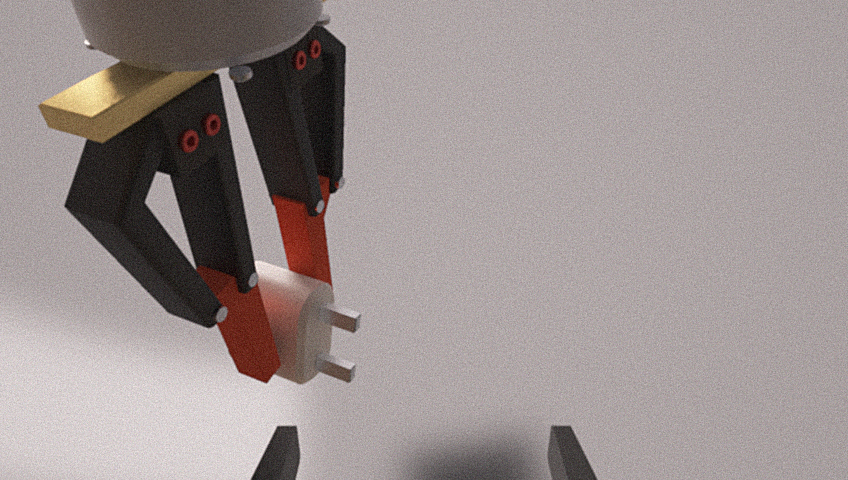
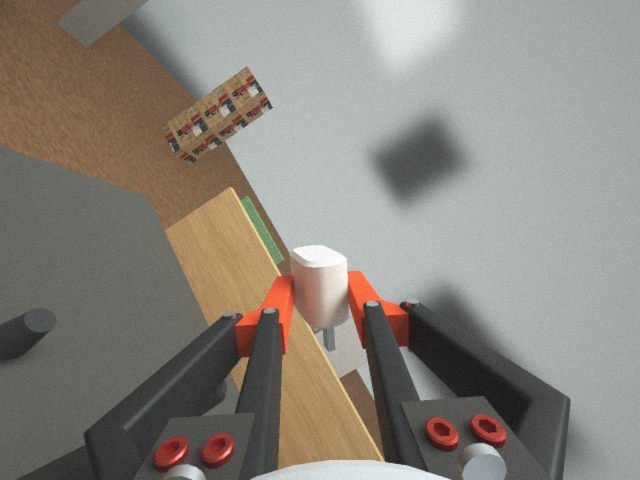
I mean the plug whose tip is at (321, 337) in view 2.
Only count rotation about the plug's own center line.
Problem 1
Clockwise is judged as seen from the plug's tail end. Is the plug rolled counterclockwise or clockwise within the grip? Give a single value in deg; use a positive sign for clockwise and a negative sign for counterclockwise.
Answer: -20
